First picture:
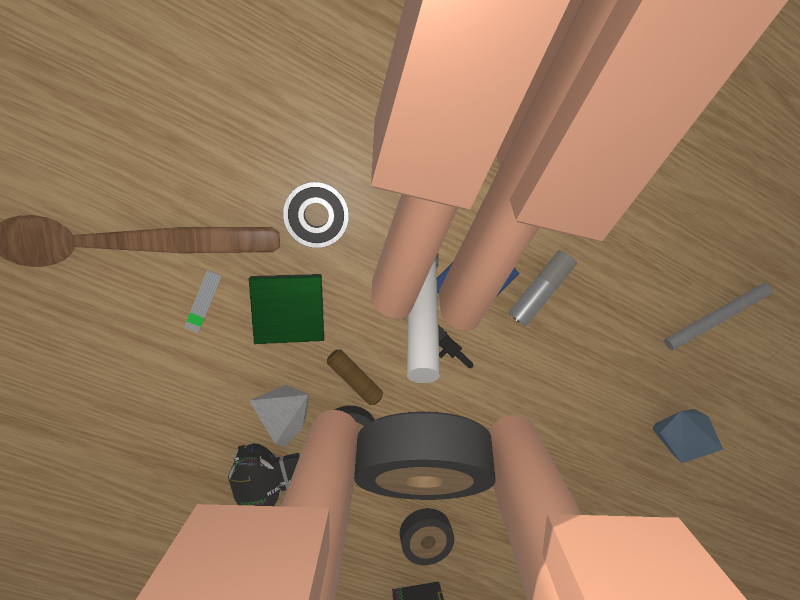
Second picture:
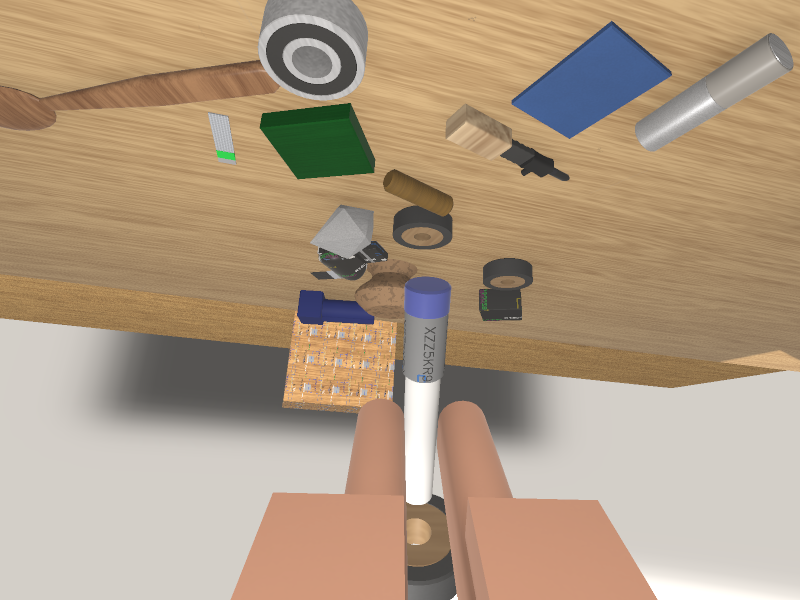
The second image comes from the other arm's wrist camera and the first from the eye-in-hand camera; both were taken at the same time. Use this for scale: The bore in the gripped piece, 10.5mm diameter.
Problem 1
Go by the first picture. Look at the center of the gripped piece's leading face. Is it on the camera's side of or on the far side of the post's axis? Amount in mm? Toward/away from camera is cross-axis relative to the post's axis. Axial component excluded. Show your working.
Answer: The first picture: leading end at (423, 437), post at (423, 375)
The second picture: leading end at (415, 531), post at (416, 492)
Let g be the gap along the axis, d the offset away from the first picture's camera, and s the offset to the right in the first picture
s ≈ 0.0 mm
In the first picture it looks 16.8 mm out along the axis: 0.89 g + 0.46 d = 16.8
In the second picture it looks 11.8 mm out along the axis: 0.71 g - 0.68 d + 0.18 s = 11.8
Solving: g = 18.1 mm, d = 1.5 mm
Answer: 1.5 mm to the far side
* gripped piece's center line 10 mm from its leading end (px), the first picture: (424, 474)
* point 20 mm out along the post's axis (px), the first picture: (423, 441)
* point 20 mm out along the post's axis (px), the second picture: (414, 539)
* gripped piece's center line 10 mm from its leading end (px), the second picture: (414, 552)
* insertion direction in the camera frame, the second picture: [0.03, -0.92, -0.38]
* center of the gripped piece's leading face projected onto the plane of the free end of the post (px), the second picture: (418, 489)
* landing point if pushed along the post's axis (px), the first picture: (423, 378)
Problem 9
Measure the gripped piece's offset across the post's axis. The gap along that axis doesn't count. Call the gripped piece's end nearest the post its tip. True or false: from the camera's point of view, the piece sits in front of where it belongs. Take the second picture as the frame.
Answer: False
